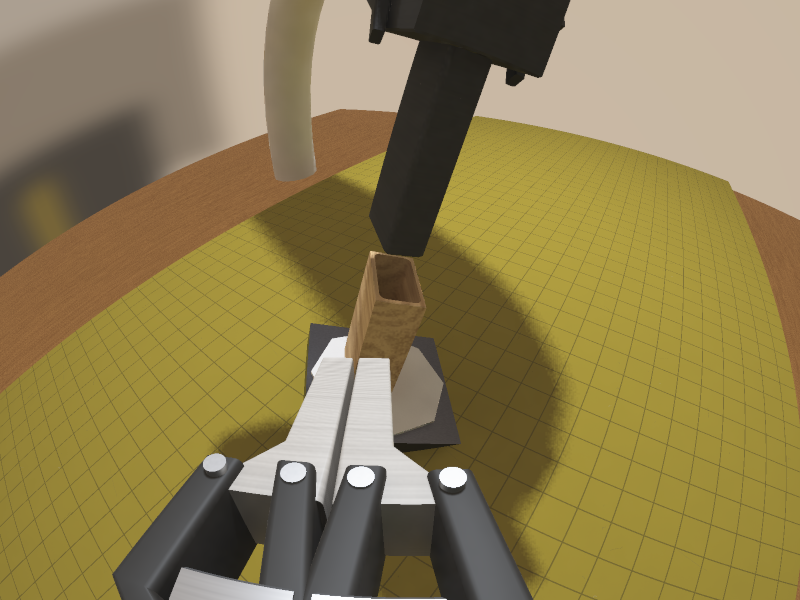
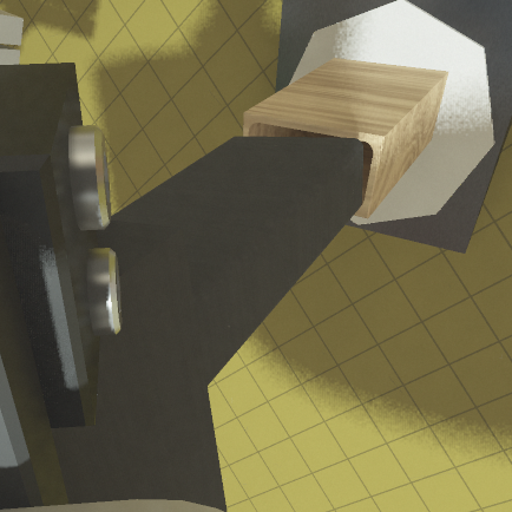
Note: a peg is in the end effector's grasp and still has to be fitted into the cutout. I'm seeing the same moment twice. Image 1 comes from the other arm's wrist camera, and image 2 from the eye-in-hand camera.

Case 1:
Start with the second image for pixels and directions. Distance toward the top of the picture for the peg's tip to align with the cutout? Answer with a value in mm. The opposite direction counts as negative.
-6
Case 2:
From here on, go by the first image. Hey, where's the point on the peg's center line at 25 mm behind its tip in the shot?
(408, 190)
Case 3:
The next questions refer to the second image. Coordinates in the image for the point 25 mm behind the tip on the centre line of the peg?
(254, 205)
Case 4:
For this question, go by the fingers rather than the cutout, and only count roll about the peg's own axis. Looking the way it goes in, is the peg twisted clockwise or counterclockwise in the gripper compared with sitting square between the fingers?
It's twisted counterclockwise in the gripper.
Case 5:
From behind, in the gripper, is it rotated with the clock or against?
against
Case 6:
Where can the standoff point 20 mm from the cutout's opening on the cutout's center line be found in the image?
(278, 189)
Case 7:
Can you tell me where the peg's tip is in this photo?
(294, 171)
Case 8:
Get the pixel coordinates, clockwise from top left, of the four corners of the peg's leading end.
(234, 139), (360, 141), (358, 205), (239, 196)
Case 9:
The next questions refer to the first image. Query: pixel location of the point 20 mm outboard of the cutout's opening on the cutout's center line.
(407, 243)
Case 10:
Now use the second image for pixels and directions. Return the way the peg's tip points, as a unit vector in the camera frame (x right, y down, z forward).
[0.53, -0.55, 0.65]
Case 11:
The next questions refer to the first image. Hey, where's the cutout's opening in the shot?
(396, 276)
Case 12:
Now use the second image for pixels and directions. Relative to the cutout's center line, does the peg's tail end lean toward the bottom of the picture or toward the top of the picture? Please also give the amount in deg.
0 degrees
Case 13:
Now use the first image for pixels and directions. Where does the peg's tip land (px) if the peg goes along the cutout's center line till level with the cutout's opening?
(383, 269)
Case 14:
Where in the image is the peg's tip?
(393, 235)
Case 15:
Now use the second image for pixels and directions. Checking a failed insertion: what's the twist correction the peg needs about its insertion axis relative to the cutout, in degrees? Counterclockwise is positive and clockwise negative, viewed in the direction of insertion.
-9°
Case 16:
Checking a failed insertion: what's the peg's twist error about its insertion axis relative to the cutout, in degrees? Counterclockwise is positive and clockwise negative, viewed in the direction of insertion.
9°
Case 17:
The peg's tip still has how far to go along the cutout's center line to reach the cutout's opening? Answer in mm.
21 mm
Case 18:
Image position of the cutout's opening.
(305, 165)
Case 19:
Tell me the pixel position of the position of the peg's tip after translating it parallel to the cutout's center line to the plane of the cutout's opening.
(322, 147)
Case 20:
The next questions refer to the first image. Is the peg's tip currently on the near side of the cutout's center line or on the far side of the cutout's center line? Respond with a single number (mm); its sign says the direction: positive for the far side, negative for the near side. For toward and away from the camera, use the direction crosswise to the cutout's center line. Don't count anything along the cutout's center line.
3
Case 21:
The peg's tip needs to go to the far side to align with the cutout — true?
No
